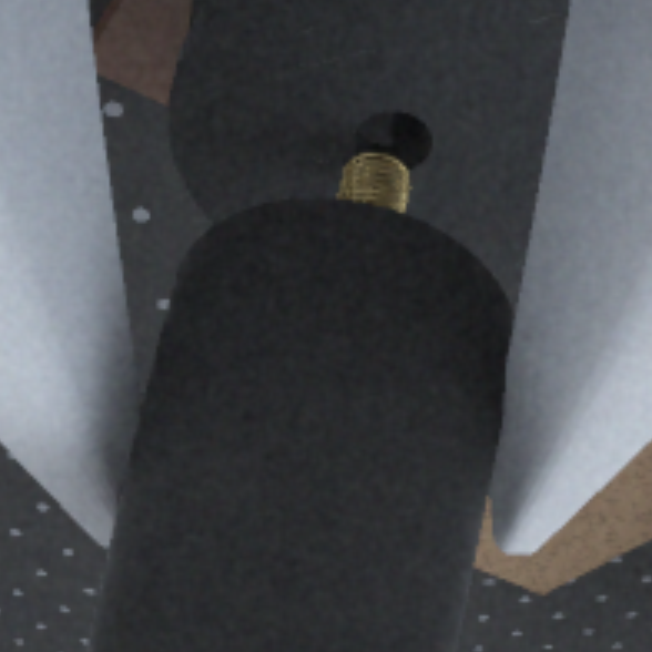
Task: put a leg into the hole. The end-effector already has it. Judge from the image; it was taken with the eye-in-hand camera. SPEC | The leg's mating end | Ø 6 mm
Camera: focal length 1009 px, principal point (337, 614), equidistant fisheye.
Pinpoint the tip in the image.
(377, 176)

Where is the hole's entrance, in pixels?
(392, 142)

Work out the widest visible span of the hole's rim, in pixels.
80 px

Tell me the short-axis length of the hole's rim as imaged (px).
61 px

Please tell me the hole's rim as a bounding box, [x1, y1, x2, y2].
[352, 111, 432, 172]

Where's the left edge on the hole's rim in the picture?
(352, 144)

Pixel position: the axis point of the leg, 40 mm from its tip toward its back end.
(288, 569)

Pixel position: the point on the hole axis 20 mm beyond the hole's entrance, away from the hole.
(400, 302)

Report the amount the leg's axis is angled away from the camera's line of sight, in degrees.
40°

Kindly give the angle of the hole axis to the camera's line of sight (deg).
37°

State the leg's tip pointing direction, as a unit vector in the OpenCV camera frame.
[0.17, -0.89, 0.43]

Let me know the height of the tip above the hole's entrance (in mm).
2.1 mm

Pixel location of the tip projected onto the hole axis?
(393, 157)

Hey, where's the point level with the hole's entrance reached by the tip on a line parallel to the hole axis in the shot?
(377, 162)

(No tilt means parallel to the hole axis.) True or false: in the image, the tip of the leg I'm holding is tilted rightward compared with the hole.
True

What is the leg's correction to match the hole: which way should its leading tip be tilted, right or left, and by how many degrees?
Left, 9 degrees

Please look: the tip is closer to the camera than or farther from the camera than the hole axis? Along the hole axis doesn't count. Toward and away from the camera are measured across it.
farther

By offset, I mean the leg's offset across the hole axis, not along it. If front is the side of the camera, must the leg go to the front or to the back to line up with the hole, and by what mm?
To the front, 2.1 mm.

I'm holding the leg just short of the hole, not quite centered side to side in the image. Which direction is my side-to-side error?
Leftward.

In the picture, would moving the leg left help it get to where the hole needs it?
No
